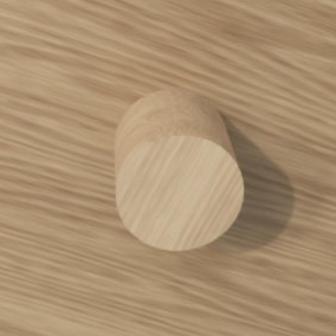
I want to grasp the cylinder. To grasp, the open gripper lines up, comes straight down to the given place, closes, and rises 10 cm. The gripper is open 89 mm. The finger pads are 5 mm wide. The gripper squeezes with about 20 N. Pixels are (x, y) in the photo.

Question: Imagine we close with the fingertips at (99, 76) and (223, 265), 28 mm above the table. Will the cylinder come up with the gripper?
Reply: Yes.
